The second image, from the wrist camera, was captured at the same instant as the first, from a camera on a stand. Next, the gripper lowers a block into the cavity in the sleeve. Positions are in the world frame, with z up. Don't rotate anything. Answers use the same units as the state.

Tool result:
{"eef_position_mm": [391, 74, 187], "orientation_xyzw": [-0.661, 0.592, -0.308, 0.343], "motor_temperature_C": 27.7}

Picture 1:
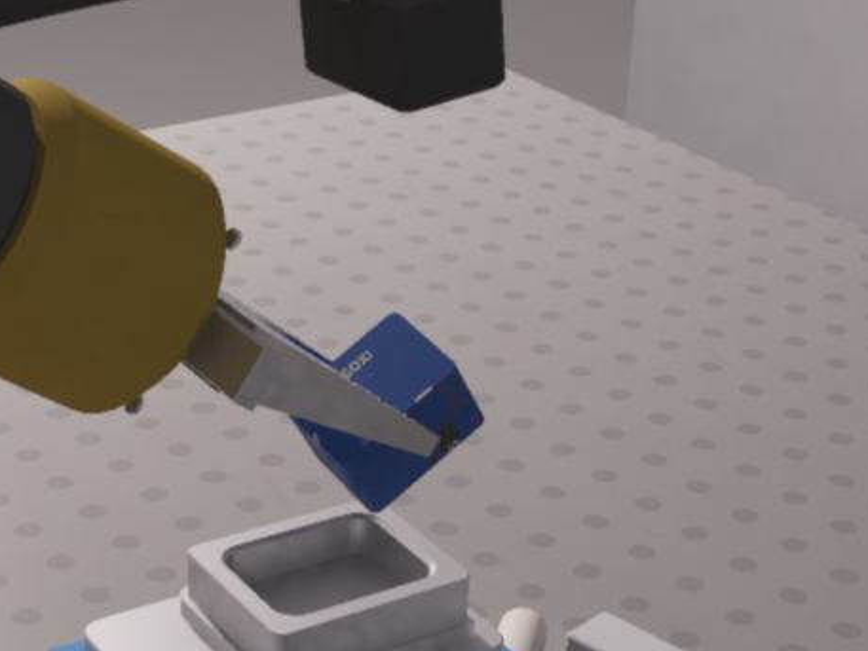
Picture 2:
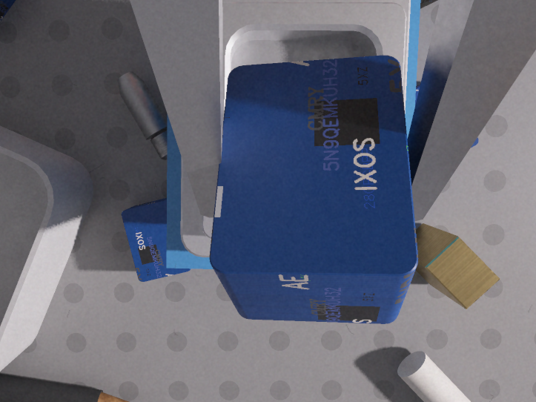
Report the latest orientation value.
[-0.661, 0.592, -0.308, 0.343]

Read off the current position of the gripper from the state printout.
[391, 74, 187]
